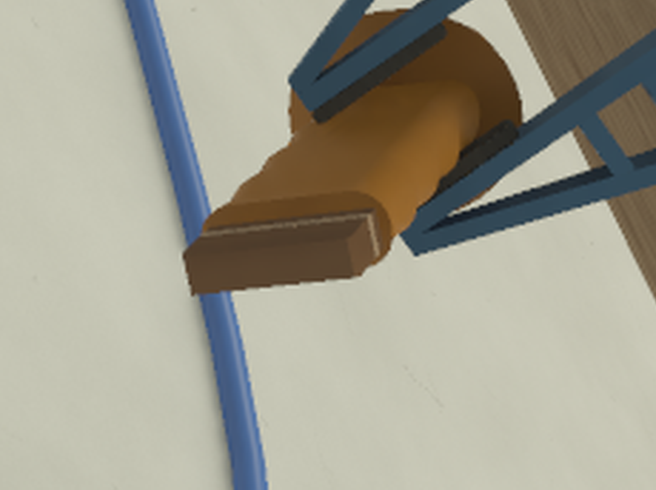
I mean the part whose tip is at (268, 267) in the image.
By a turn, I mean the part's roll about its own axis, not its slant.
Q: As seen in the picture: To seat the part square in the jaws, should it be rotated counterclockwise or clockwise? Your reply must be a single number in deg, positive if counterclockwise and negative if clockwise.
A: 25
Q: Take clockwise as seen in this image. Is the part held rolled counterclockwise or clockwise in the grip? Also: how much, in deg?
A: 25 degrees clockwise
